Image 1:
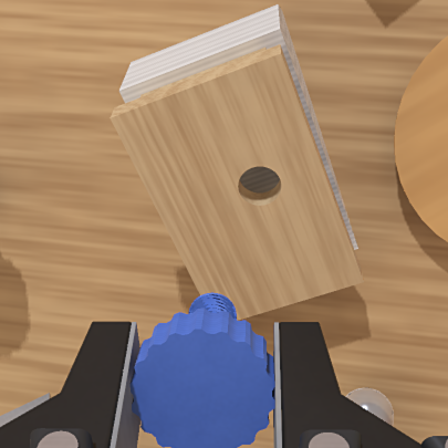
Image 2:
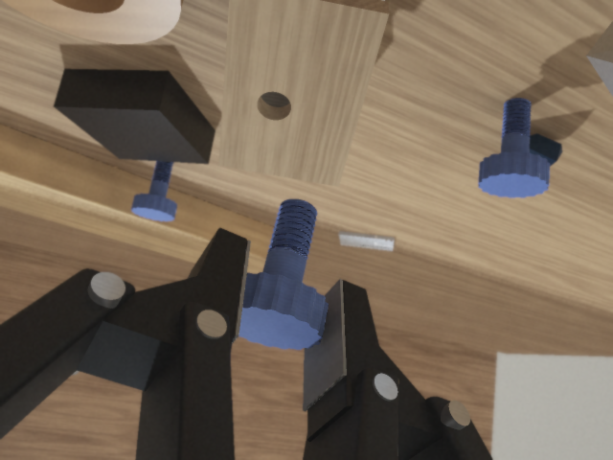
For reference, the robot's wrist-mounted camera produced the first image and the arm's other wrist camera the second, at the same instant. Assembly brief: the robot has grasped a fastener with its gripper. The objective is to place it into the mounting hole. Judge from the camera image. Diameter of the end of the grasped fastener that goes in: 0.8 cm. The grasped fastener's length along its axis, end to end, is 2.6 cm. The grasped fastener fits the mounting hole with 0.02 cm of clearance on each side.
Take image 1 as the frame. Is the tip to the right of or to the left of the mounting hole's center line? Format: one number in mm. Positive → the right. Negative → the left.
-7.4
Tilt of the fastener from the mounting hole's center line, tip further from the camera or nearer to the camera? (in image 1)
further
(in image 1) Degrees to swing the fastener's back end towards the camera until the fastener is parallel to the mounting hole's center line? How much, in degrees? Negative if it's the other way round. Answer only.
-12.4
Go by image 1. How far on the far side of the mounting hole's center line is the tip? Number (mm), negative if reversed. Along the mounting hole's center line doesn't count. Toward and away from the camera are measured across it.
5.7
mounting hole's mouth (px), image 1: (259, 186)
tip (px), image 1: (212, 314)
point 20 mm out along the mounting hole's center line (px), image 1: (260, 238)
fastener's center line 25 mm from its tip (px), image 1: (203, 391)
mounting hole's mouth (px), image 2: (274, 106)
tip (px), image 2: (298, 208)
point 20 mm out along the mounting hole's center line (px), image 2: (263, 160)
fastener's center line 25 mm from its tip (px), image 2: (271, 322)
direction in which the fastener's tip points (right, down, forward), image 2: [0.19, -0.84, 0.50]
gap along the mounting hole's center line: 34.8 mm
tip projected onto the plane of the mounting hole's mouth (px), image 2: (312, 105)
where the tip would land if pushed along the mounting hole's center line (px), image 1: (221, 210)
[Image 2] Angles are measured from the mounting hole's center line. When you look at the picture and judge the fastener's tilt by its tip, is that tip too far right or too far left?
The tip is too far right.
